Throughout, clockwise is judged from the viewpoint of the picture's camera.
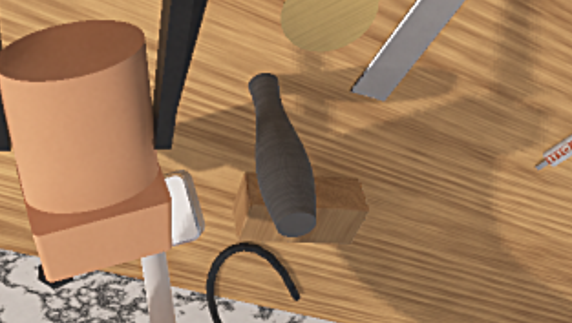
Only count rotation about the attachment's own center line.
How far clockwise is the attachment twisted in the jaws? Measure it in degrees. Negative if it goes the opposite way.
-12.5
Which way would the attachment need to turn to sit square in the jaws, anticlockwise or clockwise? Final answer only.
Clockwise
